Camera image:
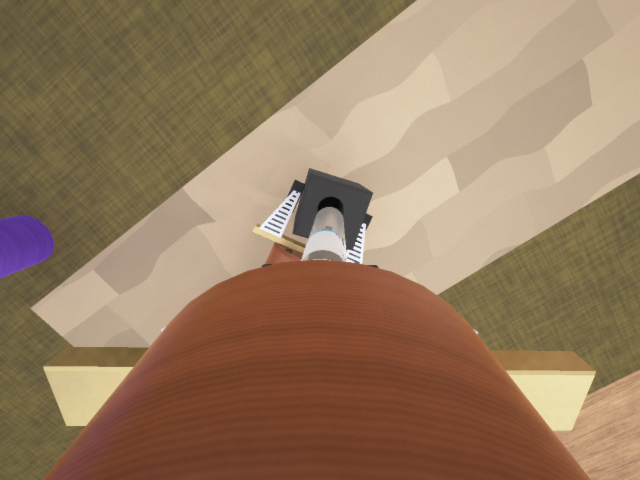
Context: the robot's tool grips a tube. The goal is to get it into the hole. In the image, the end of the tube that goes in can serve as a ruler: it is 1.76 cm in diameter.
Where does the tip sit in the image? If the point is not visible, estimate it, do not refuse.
(329, 220)
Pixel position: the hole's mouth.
(330, 210)
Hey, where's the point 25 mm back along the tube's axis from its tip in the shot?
(328, 231)
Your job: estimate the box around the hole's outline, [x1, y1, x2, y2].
[317, 196, 343, 222]
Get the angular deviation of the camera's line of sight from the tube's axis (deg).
13
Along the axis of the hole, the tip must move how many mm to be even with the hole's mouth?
Unclear when looking along the axis: about 21 to 43 mm. A look from the side would settle it.
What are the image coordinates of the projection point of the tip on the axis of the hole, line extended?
(334, 219)
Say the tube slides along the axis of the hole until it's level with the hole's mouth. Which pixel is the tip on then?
(326, 210)
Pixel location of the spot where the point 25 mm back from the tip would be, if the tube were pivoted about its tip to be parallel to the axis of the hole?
(332, 231)
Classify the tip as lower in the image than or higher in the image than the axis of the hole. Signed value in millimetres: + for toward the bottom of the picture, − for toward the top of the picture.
0.4
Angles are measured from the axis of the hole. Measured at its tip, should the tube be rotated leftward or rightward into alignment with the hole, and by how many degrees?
Leftward, 6°
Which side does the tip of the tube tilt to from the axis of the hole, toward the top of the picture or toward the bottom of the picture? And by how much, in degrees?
0°
